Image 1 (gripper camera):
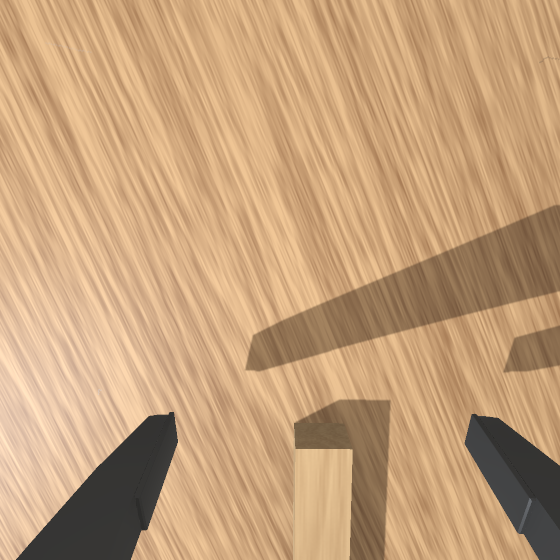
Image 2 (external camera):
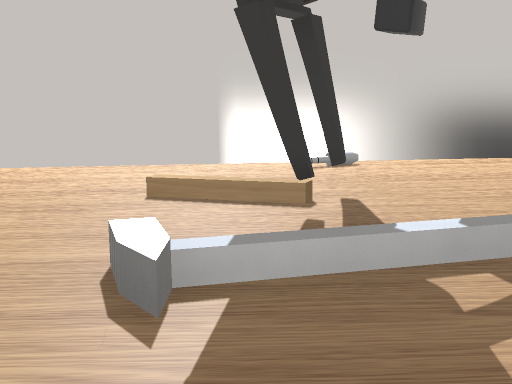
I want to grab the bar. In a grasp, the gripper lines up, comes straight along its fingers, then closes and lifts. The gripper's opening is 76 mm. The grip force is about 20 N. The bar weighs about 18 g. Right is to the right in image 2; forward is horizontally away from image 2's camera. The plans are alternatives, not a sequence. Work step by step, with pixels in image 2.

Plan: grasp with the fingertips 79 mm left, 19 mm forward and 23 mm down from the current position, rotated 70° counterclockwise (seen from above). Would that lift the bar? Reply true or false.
Open fingertips: [176, 195] and [251, 206]
Their height above the table: -1 mm
Way in: a finger hits the bar at [166, 177].
Answer: false

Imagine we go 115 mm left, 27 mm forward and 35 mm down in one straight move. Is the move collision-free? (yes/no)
Path of the gripper's tip: [324, 170] to [164, 216]
Height above the table: 22 mm to -13 mm
After 73 mm, a finger hits the table at [241, 192].
Answer: no

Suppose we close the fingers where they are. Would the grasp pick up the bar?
Open fingertips: [307, 178] and [338, 164]
Their height above the table: 22 mm
Way in: clear.
Between the pads: nothing. They close 24 mm to the side of it.
Answer: No

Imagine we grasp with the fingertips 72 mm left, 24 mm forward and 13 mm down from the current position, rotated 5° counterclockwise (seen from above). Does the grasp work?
Open fingertips: [203, 193] and [238, 178]
Their height above the table: 9 mm
Way in: clear.
The fingers overlap it by 7 mm from their tips.
Width at the pads: 16 mm
Once gripped, the pads press on it head-on.
Weight: about 18 g
Center of mass: [227, 188]
The pads can hold that.
Answer: Yes.

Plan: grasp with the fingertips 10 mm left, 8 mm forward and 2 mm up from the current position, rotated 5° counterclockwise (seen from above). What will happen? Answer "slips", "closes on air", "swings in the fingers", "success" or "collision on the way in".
Open fingertips: [296, 173] and [320, 160]
Their height above the table: 24 mm
Way in: clear.
Between the pads: nothing. They close 9 mm short of it.
Answer: closes on air
